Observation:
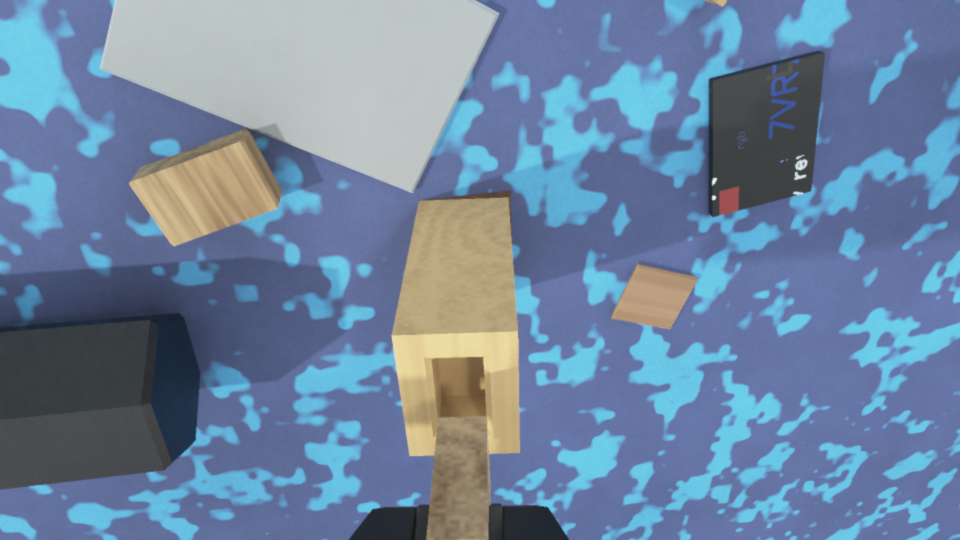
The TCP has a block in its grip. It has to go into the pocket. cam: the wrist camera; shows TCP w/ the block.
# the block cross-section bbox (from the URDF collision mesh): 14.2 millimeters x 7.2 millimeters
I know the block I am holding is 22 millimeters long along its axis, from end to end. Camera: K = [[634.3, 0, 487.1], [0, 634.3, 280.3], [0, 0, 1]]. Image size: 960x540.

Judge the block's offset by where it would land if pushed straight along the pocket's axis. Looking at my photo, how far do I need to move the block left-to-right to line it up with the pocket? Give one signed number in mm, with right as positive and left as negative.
-1.1 mm

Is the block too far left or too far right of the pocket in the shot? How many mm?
Right, 1.1 mm

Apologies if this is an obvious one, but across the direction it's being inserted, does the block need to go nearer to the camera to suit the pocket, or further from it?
nearer

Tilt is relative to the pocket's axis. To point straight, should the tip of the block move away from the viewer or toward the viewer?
toward

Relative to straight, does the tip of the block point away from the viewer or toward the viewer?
away

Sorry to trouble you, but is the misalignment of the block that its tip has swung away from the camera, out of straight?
Yes
